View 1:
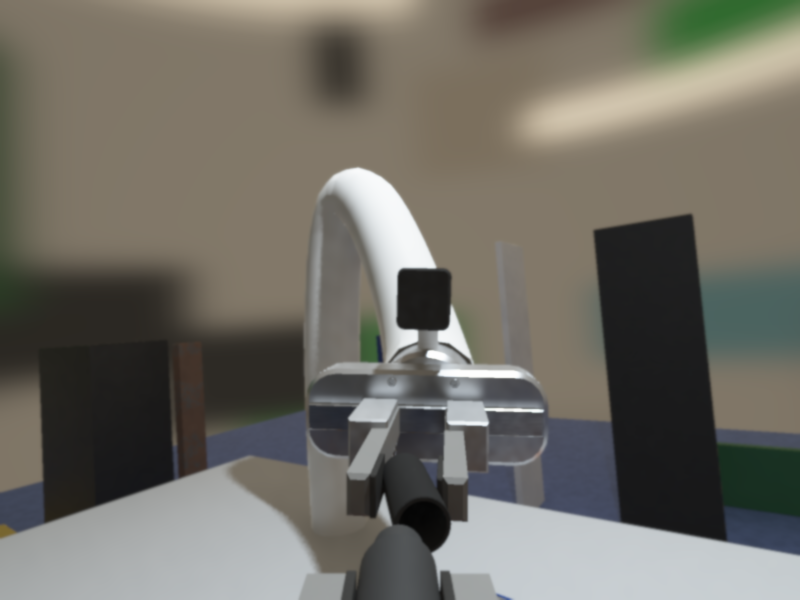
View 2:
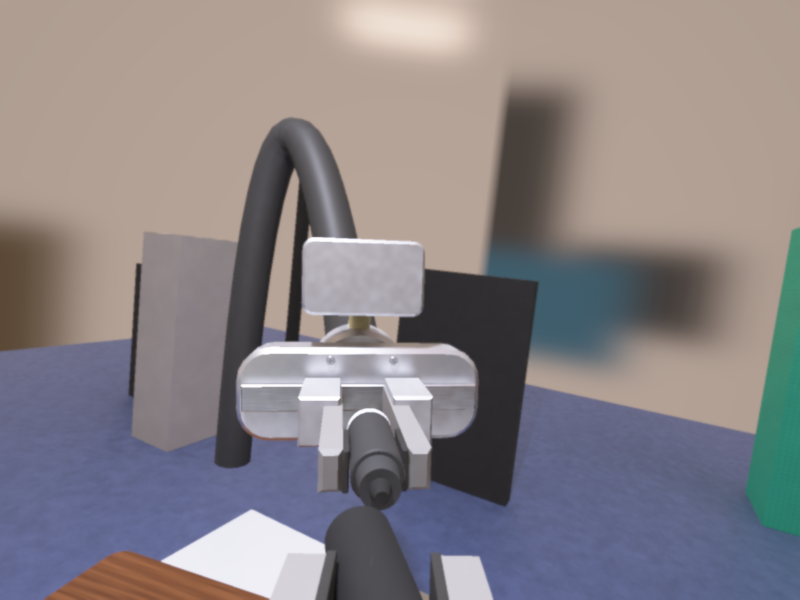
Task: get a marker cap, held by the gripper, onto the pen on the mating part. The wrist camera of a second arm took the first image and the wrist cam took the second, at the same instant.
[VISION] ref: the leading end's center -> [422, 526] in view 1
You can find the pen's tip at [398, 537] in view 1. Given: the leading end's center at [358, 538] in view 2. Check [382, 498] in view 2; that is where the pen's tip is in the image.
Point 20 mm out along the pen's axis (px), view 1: [398, 503]
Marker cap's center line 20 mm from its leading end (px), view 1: [411, 497]
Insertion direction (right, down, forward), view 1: [0.00, 0.00, -1.00]
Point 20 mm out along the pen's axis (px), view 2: [389, 539]
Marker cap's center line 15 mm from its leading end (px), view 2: [370, 577]
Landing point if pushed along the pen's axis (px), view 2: [356, 511]
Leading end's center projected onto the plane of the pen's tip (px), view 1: [425, 551]

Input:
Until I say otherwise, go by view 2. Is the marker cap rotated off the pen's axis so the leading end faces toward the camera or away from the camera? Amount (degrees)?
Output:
2° toward

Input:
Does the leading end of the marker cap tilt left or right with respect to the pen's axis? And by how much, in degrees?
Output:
7° left

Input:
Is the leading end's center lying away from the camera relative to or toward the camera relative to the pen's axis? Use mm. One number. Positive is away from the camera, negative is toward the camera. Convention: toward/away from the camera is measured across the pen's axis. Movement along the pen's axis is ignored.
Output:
2.3

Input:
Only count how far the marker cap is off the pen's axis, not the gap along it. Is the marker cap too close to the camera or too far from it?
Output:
Too far

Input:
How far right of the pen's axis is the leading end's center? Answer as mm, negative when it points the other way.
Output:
-7.5

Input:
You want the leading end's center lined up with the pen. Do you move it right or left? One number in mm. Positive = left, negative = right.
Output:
-7.5
